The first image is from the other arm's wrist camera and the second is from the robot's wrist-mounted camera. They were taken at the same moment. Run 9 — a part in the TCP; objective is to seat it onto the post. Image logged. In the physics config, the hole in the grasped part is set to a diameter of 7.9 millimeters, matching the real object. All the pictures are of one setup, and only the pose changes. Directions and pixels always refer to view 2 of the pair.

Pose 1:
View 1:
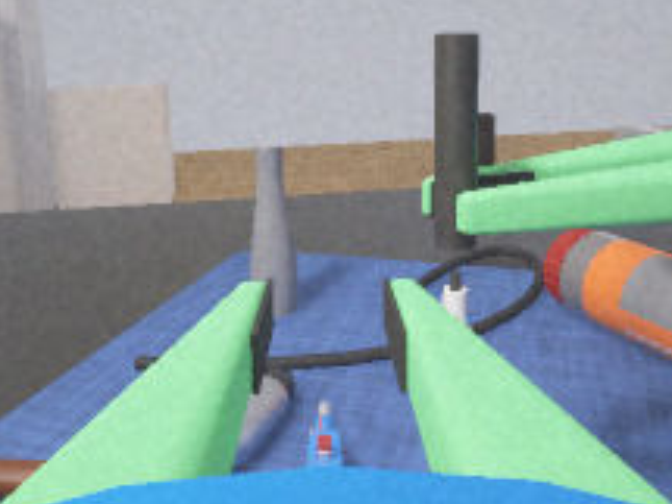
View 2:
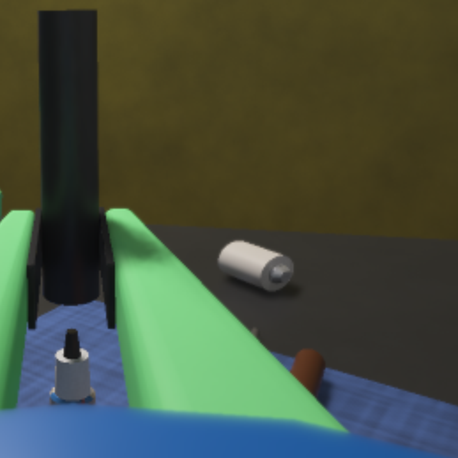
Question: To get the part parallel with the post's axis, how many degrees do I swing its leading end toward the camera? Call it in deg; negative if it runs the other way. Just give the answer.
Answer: 0
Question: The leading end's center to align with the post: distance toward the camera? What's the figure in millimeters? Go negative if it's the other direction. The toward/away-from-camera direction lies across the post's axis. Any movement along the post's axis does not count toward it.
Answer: 0.0
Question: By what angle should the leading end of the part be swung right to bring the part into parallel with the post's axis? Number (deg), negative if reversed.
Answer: 0

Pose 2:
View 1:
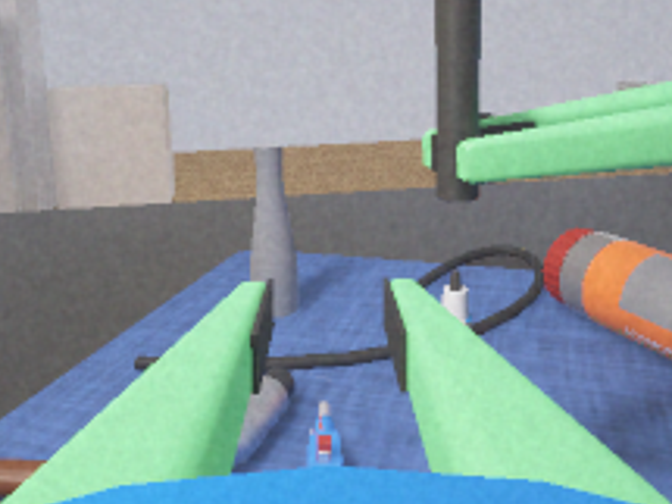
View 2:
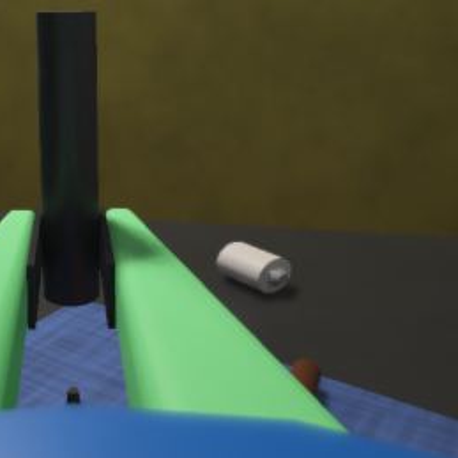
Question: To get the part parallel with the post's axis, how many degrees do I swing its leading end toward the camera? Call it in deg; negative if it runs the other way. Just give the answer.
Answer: 0
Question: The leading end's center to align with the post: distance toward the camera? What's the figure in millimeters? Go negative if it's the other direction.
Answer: -0.3
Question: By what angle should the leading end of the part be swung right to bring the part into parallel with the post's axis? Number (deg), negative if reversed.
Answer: 0

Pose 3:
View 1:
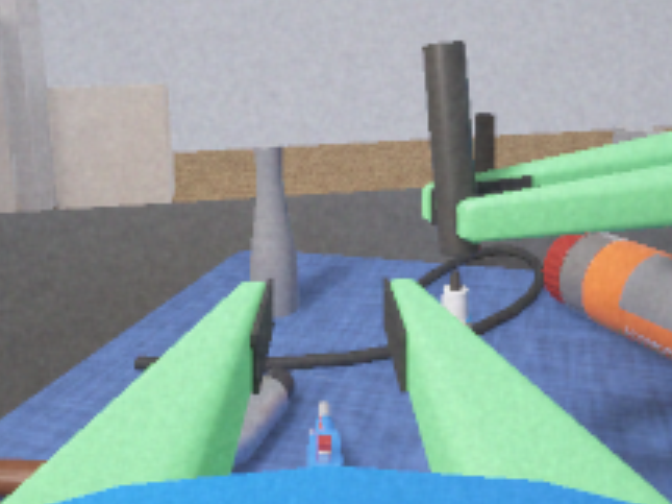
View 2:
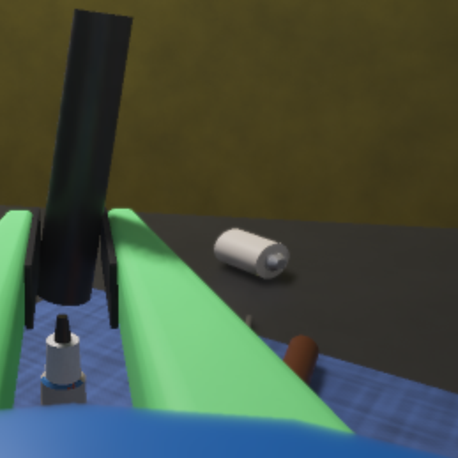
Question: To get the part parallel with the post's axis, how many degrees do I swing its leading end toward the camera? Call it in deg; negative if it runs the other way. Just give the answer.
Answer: 0
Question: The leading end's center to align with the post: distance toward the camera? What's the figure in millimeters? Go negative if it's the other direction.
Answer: -1.3
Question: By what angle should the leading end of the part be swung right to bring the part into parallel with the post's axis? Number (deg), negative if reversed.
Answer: 9

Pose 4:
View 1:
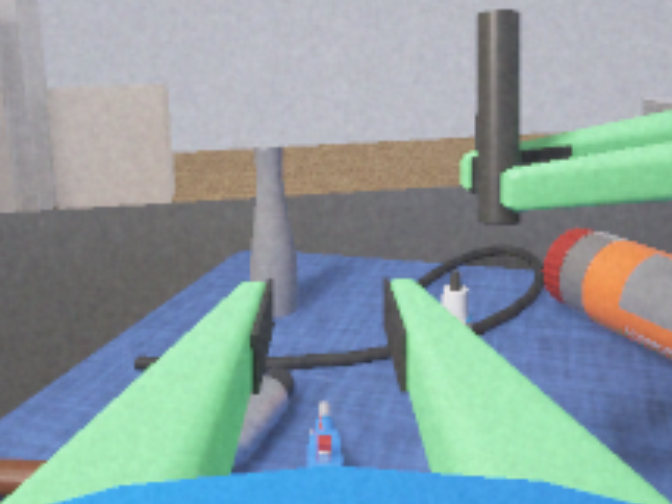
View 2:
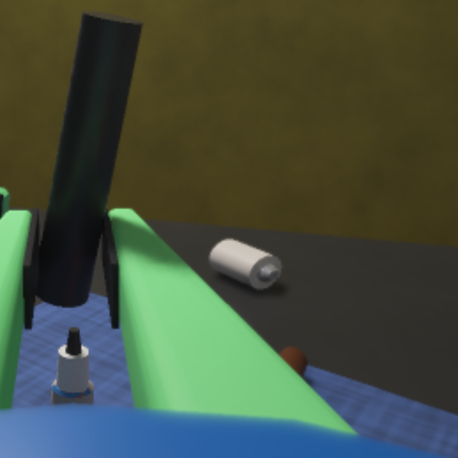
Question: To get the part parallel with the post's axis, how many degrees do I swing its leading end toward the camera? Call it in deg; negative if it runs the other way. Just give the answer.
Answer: 5
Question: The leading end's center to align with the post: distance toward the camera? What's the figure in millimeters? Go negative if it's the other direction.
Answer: -11.0
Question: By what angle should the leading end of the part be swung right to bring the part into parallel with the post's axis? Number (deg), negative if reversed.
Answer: 9

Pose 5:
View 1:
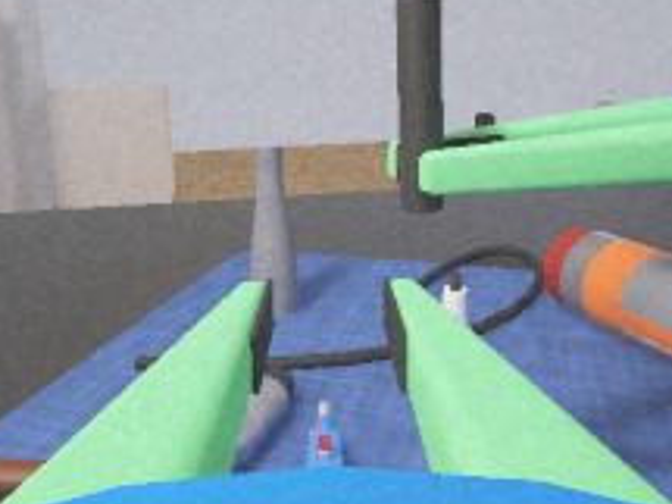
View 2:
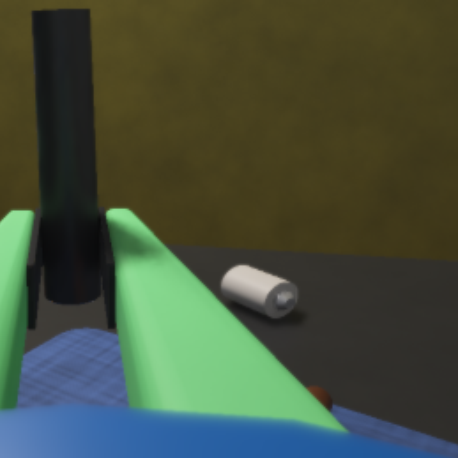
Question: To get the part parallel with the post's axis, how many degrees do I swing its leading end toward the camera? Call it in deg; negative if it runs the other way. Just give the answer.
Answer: -1
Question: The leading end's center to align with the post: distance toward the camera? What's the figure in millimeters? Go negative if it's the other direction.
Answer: 9.5
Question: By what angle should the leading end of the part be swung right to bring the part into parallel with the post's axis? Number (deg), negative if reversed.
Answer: -2
